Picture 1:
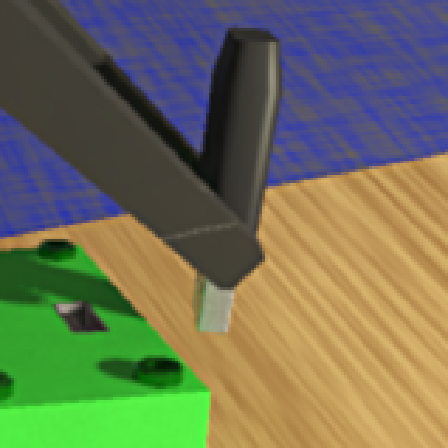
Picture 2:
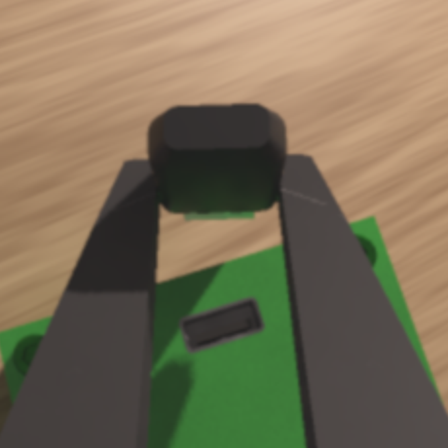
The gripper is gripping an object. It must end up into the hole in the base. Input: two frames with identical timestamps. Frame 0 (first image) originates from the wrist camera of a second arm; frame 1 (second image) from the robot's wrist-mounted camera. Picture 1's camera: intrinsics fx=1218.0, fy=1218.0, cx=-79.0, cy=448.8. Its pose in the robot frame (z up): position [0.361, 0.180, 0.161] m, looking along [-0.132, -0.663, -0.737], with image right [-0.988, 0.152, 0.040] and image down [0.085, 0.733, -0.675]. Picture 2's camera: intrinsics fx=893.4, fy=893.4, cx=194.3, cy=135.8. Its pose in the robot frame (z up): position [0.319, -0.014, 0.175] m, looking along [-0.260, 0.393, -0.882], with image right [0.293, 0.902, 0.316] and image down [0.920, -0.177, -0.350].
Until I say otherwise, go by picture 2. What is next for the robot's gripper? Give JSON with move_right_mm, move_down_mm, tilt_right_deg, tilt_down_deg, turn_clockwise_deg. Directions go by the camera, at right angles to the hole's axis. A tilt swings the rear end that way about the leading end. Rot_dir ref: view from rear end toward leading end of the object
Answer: {"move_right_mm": 0.3, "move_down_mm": 19.6, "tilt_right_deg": 1, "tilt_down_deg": 3, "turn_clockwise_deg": -16}
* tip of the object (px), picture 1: [208, 319]
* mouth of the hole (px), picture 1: [80, 317]
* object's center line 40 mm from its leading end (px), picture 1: [250, 49]
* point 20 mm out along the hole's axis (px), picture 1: [86, 191]
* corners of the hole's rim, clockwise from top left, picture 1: [55, 305], [84, 303], [106, 330], [76, 333]
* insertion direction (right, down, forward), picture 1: [0.02, 0.89, 0.46]
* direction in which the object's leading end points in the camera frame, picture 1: [-0.04, 0.89, 0.45]
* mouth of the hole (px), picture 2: [221, 324]
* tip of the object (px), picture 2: [219, 207]
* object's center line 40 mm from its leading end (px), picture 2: [216, 131]
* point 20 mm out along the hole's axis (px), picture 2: [222, 316]
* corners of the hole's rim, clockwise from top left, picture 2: [181, 321], [252, 299], [262, 327], [190, 350]
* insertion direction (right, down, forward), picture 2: [0.02, 0.27, 0.96]
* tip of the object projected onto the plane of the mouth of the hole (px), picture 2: [218, 207]
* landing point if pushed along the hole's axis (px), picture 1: [208, 321]
